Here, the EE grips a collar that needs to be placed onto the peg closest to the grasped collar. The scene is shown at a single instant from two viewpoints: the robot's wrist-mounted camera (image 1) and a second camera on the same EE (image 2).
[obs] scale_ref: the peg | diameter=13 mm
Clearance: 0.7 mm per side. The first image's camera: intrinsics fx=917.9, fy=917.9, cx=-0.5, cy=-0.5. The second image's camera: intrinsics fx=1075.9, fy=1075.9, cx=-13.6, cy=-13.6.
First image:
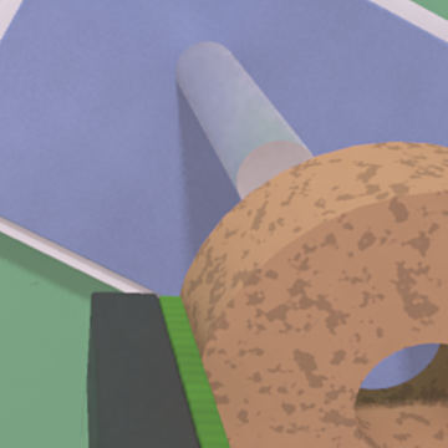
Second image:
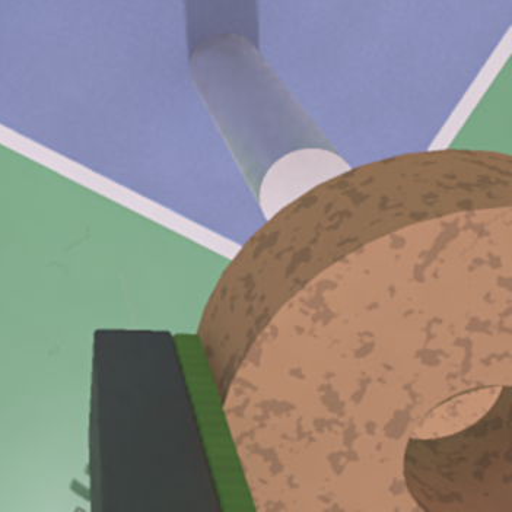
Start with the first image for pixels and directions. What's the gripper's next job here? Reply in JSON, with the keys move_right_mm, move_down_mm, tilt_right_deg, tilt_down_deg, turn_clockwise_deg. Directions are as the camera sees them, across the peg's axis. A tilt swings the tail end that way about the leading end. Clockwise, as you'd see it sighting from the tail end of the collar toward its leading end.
{"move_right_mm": 0.3, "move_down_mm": 0.0, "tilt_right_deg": 0, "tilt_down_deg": 0, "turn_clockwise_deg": 0}
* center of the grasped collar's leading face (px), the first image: (378, 333)
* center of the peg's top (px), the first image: (278, 179)
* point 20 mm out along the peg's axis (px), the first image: (320, 242)
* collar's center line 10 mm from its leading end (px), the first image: (416, 390)
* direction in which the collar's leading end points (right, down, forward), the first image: [0.01, -0.24, 0.97]
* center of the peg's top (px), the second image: (308, 194)
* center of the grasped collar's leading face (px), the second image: (430, 374)
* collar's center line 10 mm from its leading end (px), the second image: (475, 441)
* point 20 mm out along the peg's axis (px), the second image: (357, 267)
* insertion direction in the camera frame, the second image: [0.01, -0.24, 0.97]
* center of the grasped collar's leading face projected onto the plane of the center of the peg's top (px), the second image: (311, 194)
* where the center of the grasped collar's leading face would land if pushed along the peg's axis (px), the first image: (276, 179)
